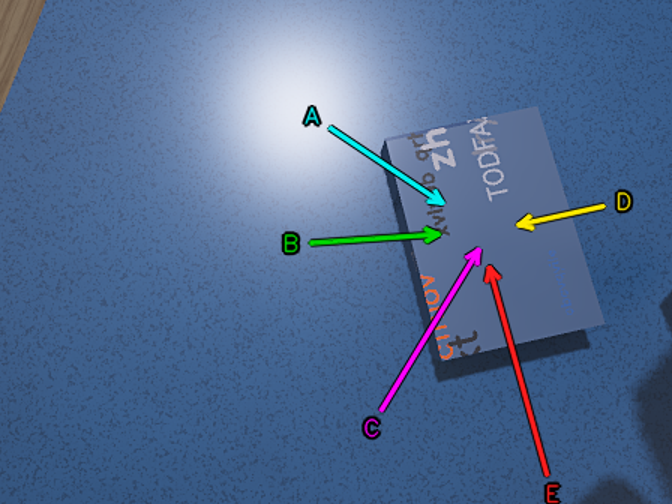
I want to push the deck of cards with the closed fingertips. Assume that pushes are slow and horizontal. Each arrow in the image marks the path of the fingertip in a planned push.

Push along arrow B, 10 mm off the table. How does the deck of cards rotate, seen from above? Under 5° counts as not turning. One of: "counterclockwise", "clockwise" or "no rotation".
no rotation

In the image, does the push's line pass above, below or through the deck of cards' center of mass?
Through it
